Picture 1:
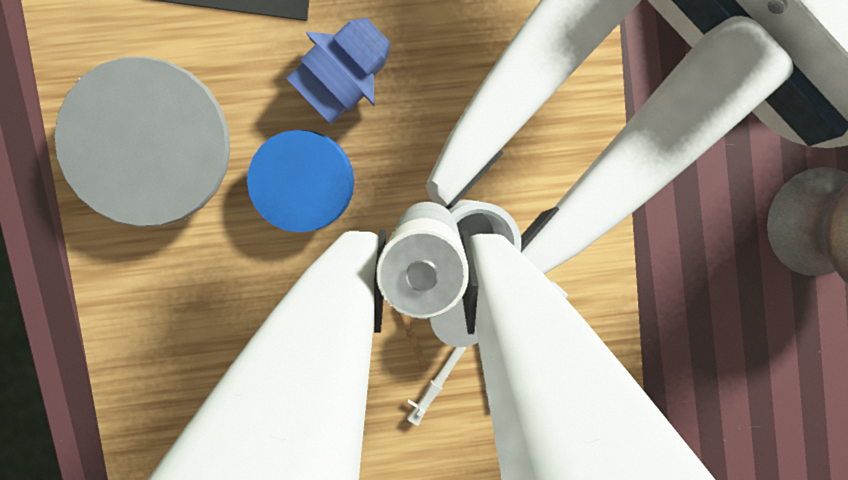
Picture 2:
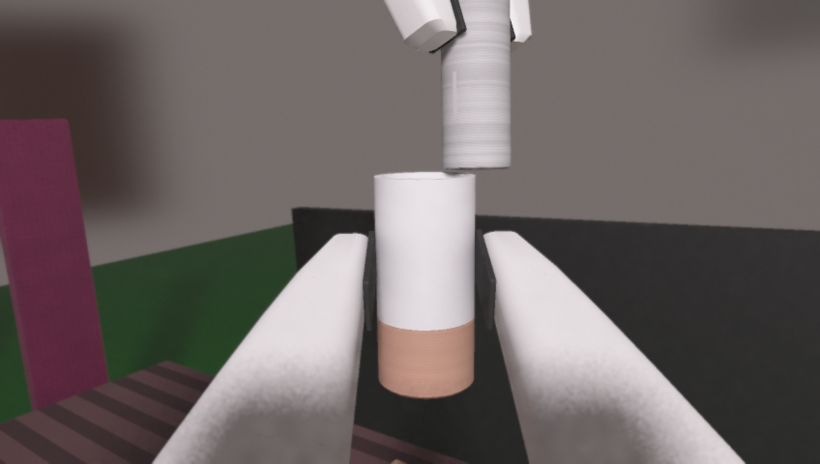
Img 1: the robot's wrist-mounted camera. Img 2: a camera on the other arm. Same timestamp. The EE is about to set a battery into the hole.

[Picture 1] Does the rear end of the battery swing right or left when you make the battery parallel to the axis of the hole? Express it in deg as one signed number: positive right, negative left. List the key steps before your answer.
Tip at (427,231)
50 mm back along its center line: (422,274)
If it were straight, that would be at (438,254)
The difference has a component of 16.3 px left
At about 6.45 px/mm, that's 16.3 / 6.45 = 2.5 mm
Its rear end leans asin(2.5 / 50) = 3° that way, so its tip points right
=> 3
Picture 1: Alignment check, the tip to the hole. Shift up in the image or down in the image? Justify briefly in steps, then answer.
Tip at (427,231), hole at (479,244)
Gap along the axis ≈ 0.7 mm
Pushed straight in, it lands at (427,231)
Its miss has a component of 12.8 px up in the image
Scale that way ≈ 4.16 px/mm
Offset = 12.8 / 4.16 = 3.1 mm
=> down
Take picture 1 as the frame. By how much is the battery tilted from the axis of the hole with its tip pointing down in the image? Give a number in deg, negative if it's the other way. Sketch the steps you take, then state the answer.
Tip at (427,231)
50 mm back along its center line: (422,274)
If it were straight, that would be at (438,254)
The difference has a component of 20.4 px down in the image
At about 6.41 px/mm, that's 20.4 / 6.41 = 3.2 mm
Its rear end leans asin(3.2 / 50) = 4° that way, so its tip points up in the image
=> -4
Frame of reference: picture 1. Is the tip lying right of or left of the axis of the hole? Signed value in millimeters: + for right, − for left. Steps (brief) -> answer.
Tip at (427,231), hole at (479,244)
Gap along the axis ≈ 0.7 mm
Pushed straight in, it lands at (427,231)
Its miss has a component of 52.6 px left
Scale that way ≈ 4.16 px/mm
Offset = 52.6 / 4.16 = 12.6 mm
=> -12.6
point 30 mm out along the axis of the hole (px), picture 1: (499,258)
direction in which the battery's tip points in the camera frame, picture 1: [0.02, -0.15, 0.99]
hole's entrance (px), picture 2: (424,175)
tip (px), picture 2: (476,169)
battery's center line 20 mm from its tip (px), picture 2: (475,72)
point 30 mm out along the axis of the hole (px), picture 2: (423,17)
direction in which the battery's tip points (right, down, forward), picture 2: [0.02, 1.00, 0.09]
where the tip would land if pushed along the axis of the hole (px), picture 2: (476,172)
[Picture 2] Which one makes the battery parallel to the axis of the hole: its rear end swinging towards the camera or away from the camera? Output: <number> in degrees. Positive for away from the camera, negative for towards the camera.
-5
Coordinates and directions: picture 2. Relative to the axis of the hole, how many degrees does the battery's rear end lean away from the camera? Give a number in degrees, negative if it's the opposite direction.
5
